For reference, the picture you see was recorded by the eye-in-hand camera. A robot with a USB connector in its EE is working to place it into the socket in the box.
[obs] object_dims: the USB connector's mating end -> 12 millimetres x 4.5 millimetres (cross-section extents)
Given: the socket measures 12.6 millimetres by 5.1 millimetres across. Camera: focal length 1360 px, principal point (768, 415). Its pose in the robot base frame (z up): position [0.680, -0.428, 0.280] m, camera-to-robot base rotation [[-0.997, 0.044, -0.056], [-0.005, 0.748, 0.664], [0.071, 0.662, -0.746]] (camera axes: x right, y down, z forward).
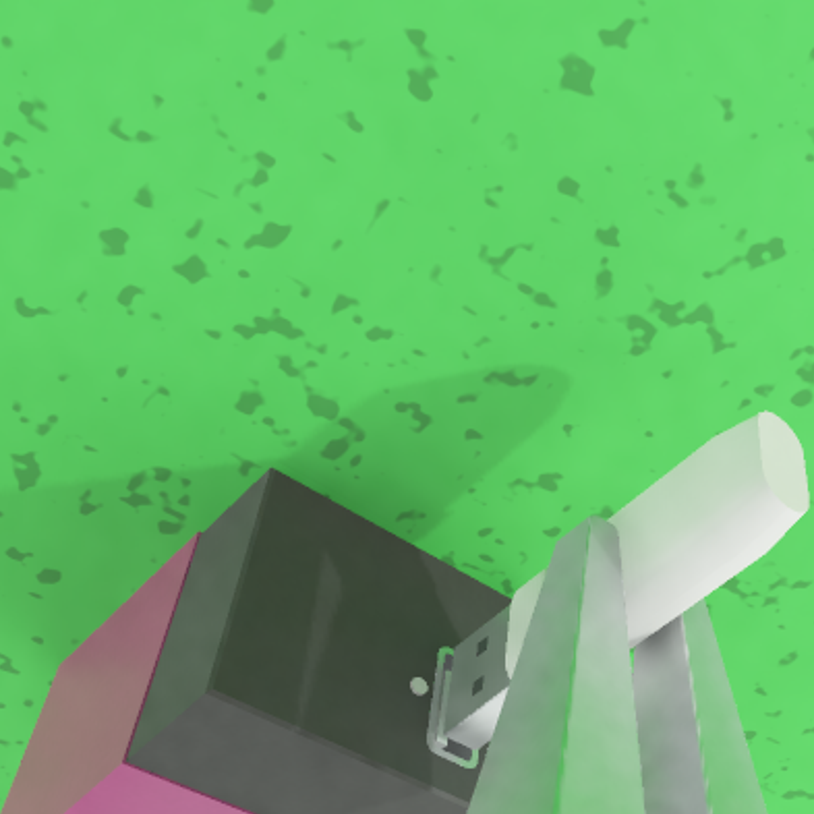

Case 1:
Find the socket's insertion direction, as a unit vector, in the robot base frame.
[0.71, 0.70, 0.00]
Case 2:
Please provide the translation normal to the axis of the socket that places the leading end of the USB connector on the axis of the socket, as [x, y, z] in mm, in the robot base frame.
[-0.1, 0.1, 0.2]
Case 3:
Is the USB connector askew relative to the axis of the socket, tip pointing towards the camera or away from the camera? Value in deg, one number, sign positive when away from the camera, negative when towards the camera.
0
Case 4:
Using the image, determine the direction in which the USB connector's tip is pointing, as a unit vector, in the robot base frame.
[0.71, 0.70, 0.00]
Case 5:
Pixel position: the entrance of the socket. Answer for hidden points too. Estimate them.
(457, 706)
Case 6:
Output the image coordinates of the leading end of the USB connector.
(464, 698)
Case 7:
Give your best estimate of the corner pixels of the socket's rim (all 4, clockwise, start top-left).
(444, 652), (480, 670), (470, 763), (432, 745)
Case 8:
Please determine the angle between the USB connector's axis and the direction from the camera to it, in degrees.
48 degrees
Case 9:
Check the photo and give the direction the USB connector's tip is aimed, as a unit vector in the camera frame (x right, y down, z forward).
[-0.72, 0.55, 0.43]
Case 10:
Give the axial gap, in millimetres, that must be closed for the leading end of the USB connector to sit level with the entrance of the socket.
1.4 mm
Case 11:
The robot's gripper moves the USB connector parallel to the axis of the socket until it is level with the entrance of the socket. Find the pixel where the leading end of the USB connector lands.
(456, 704)
